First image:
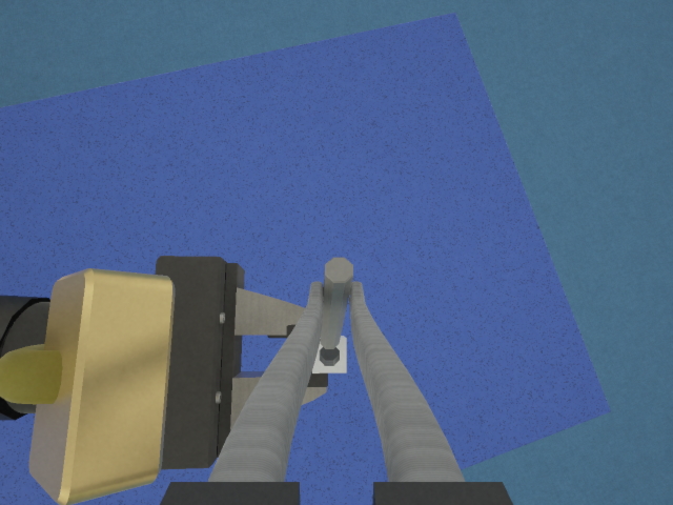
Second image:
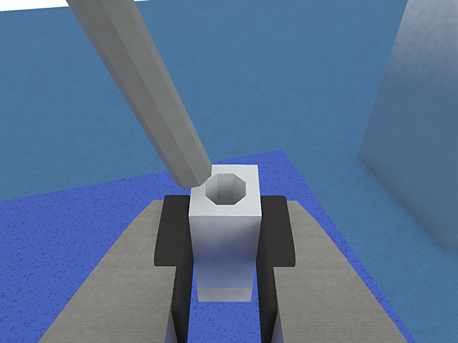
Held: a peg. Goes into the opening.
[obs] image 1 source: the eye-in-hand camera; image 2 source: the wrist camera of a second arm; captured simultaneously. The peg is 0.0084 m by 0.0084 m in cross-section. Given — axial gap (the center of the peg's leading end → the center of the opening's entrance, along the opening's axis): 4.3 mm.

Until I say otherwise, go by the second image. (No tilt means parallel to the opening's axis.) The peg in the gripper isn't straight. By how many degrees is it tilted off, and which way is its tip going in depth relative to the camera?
4°, tip toward the camera
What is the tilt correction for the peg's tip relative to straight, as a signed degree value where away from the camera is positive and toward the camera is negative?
+4°
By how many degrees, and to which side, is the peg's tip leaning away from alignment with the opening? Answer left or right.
18 degrees, right
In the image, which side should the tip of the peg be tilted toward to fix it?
Left
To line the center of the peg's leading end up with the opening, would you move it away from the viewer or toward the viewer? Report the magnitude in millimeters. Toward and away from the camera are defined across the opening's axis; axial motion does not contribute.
Toward, 0.5 mm
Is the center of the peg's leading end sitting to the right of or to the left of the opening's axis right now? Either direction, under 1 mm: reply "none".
Left
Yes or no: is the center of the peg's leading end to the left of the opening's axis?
Yes
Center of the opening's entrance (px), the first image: [329, 355]
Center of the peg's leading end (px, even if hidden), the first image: [329, 340]
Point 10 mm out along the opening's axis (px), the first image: [329, 357]
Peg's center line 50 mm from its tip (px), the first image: [335, 299]
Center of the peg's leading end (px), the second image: [194, 175]
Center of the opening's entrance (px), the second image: [225, 188]
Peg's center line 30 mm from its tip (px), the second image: [129, 53]
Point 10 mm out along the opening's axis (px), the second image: [225, 157]
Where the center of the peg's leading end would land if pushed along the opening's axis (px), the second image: [195, 188]
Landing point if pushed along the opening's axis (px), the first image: [329, 340]
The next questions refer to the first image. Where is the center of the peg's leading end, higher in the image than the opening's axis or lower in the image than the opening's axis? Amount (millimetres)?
Higher, 6.9 mm
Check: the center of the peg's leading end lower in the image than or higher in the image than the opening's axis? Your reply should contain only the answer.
Higher
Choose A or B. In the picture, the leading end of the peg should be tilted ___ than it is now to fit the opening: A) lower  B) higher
B
